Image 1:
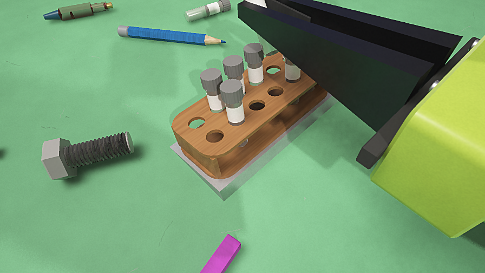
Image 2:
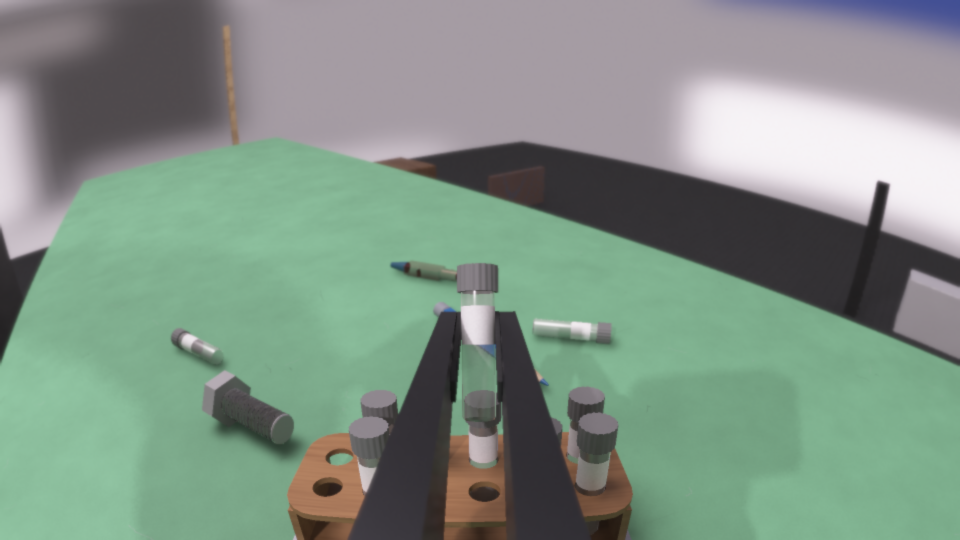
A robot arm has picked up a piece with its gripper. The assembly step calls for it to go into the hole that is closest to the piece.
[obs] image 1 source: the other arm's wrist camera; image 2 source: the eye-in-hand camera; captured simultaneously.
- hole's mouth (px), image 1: [275, 91]
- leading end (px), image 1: [272, 53]
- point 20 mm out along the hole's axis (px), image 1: [274, 66]
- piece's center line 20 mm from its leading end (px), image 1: [261, 21]
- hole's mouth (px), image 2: [484, 491]
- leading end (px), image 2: [479, 419]
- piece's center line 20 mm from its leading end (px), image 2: [478, 356]
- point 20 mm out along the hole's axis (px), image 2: [484, 446]
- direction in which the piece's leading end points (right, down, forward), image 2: [0.01, 0.99, -0.15]
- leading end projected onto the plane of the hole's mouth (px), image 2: [480, 491]
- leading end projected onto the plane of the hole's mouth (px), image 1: [274, 92]
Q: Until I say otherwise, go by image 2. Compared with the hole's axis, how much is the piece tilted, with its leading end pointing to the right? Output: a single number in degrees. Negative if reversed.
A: 0
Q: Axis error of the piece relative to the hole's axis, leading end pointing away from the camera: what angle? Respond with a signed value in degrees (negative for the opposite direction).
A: -24
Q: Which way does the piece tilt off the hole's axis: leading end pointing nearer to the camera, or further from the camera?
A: nearer
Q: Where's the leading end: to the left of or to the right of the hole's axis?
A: left
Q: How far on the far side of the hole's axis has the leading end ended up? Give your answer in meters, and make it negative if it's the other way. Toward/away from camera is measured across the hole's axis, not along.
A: -0.0003
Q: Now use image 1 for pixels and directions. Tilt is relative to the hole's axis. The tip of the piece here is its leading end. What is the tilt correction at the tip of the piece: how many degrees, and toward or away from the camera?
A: 17° away from the camera
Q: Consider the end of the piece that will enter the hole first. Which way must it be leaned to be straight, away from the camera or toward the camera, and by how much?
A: Away from the camera, 17°
